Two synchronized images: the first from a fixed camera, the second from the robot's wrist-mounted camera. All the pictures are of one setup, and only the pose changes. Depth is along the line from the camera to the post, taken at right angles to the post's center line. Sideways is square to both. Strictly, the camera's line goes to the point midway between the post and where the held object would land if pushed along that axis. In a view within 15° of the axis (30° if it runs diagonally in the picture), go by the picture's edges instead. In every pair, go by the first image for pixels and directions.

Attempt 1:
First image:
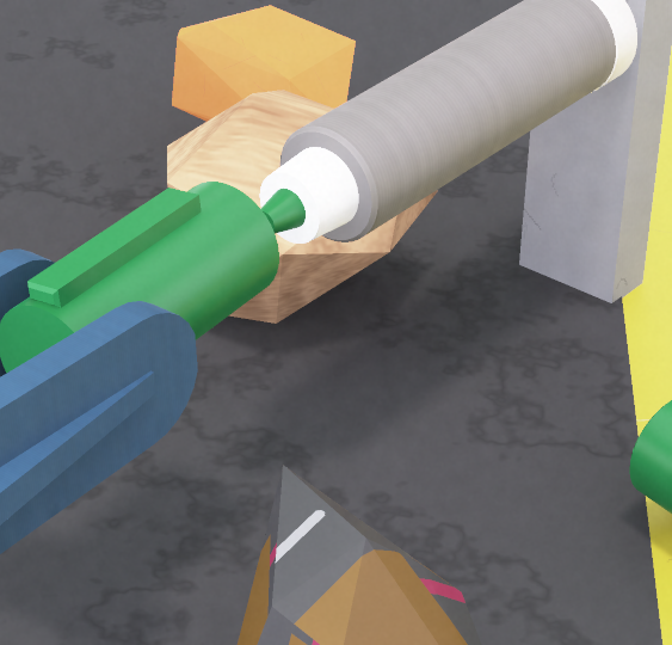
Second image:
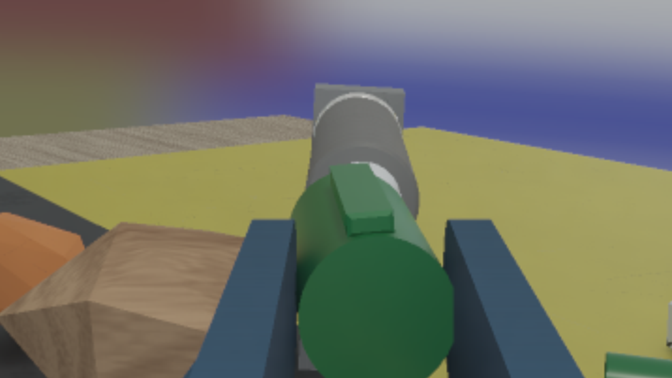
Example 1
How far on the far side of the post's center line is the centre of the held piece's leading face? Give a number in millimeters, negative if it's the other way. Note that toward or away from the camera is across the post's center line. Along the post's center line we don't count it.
2

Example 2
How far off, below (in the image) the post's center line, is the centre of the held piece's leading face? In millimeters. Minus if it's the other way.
-1

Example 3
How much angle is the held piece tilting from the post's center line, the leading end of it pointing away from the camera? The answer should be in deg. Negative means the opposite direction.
3.0

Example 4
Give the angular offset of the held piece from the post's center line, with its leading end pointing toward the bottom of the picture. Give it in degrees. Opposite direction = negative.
-3.1

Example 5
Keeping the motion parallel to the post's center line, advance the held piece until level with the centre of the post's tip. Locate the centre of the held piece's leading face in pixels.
(254, 222)

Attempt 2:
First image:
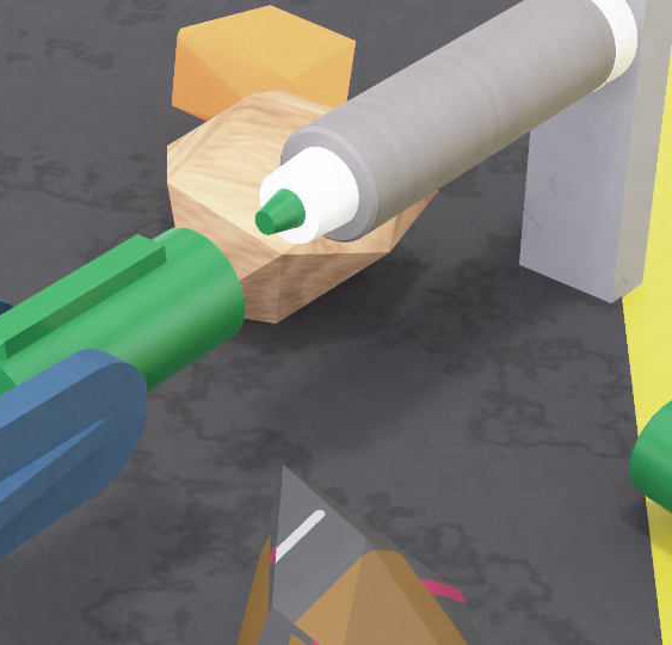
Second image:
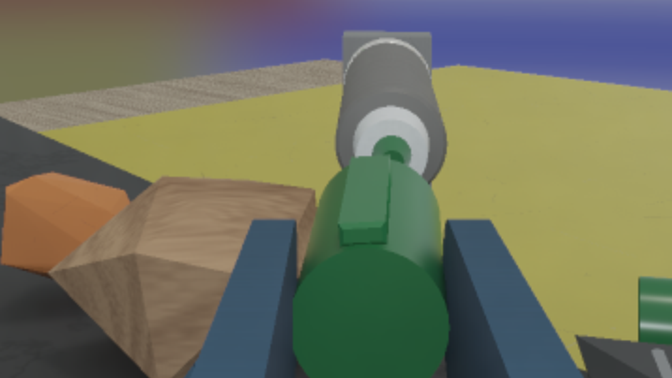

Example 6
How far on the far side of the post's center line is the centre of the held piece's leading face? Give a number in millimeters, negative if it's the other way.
5

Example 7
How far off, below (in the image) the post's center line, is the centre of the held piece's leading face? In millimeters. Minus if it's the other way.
2

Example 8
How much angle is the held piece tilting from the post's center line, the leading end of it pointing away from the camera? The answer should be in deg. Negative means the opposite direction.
-2.6

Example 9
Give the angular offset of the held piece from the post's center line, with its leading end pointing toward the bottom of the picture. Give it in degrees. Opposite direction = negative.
-0.4

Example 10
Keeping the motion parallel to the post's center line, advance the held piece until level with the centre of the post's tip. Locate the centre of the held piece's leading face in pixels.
(253, 251)

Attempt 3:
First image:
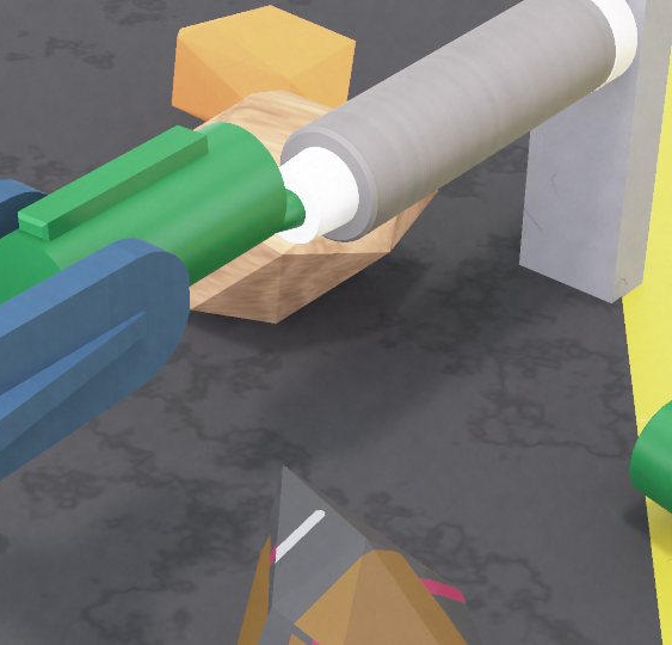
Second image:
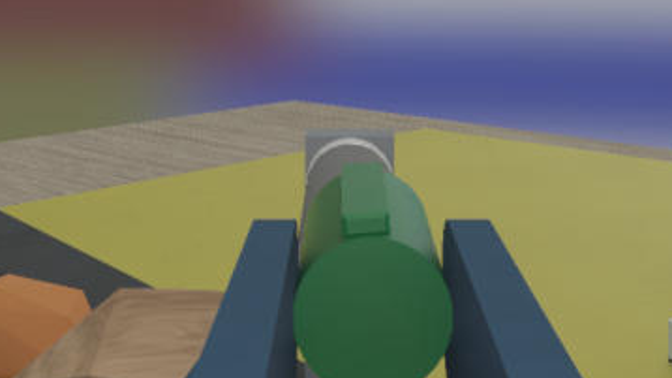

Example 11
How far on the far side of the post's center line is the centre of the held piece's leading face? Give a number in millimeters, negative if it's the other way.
-9

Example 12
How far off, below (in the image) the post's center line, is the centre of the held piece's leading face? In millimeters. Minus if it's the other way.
-6

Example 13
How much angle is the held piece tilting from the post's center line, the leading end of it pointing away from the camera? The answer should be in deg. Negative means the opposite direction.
0.0

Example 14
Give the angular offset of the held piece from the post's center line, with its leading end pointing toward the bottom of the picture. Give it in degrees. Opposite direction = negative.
0.0

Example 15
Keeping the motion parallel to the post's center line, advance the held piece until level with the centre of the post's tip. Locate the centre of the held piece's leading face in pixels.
(276, 159)

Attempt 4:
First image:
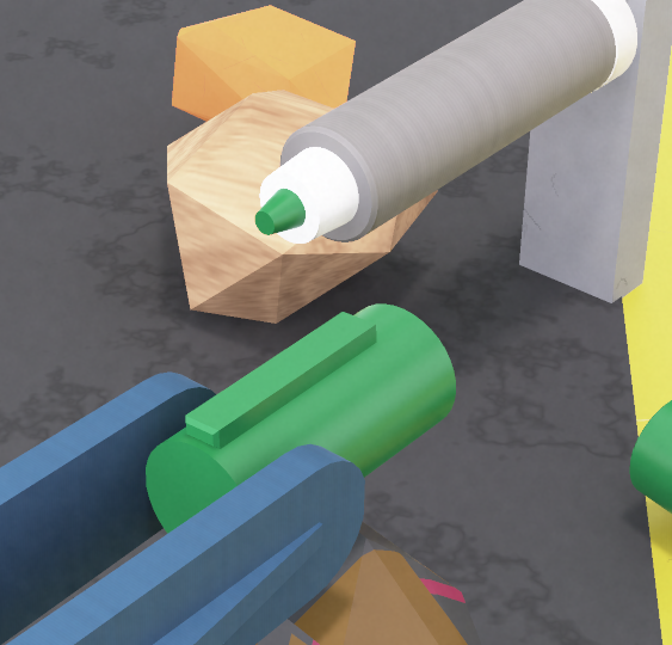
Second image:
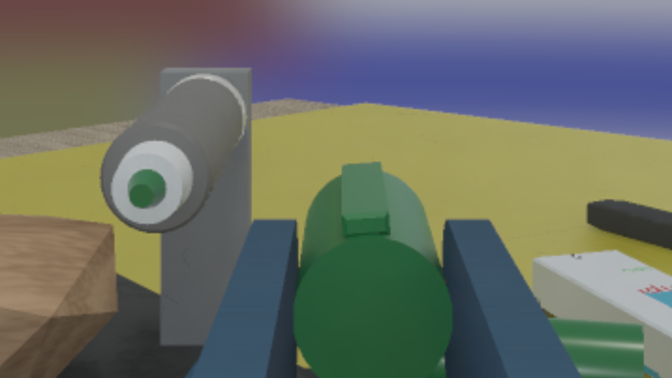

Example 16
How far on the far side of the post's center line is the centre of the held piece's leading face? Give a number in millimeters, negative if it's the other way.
-21

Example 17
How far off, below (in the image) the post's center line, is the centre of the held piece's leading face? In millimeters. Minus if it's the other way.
25

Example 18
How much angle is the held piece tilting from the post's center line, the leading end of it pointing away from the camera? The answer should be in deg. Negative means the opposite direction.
0.0

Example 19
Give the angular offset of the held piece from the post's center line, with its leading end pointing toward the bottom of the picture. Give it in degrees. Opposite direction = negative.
0.0

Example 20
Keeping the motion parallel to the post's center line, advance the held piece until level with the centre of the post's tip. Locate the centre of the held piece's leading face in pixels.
(459, 324)

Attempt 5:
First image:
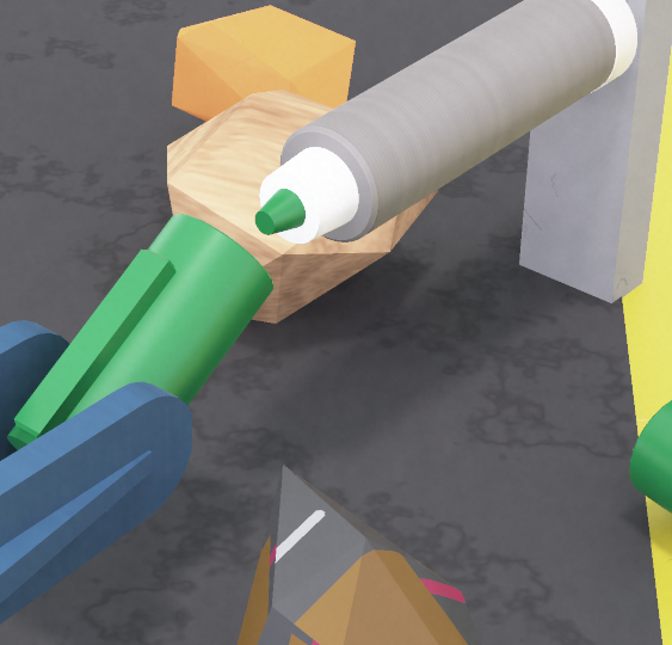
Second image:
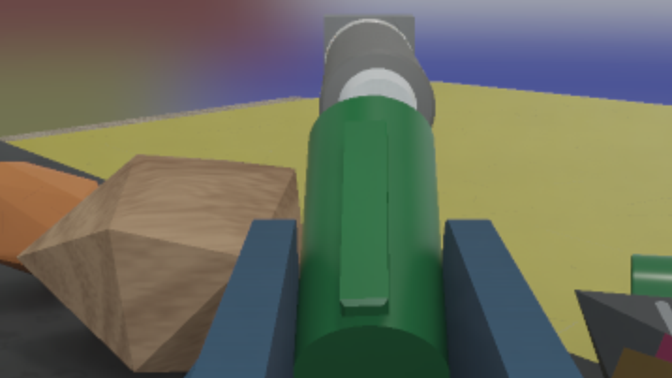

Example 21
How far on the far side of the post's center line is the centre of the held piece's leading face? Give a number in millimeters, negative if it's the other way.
2

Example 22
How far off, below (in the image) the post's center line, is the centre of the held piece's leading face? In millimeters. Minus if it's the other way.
0

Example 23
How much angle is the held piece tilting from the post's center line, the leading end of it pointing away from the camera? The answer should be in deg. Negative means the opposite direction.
-23.5

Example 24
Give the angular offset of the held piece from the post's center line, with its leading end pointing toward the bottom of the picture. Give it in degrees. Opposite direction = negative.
-21.6

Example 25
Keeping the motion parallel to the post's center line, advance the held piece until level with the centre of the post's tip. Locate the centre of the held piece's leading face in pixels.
(257, 231)

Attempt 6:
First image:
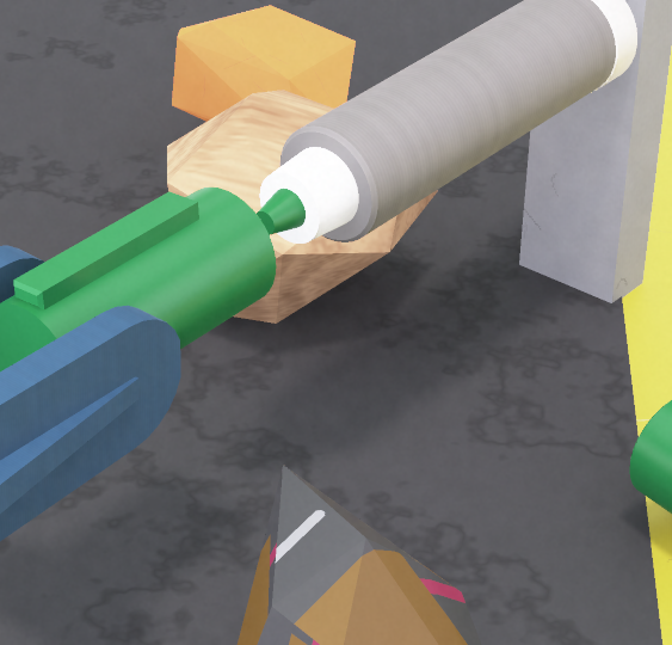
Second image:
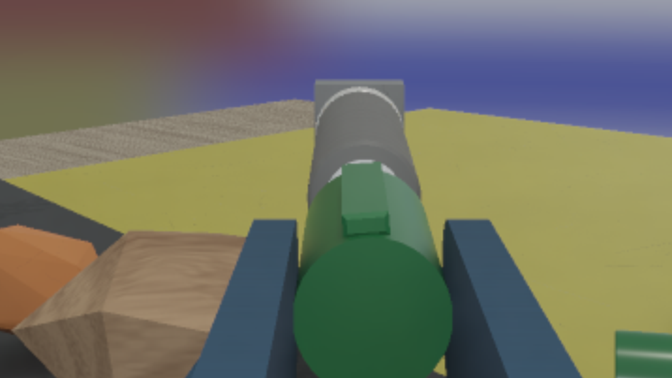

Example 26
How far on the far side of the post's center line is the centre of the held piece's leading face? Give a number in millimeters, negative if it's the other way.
0

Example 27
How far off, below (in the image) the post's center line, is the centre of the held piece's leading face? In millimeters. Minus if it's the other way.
0

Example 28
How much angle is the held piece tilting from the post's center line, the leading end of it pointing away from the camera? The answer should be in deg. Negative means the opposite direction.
0.0

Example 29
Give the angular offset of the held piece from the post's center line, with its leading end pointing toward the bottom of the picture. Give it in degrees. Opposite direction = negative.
0.0

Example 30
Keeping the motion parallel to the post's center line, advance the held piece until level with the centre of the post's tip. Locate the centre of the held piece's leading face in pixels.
(264, 223)
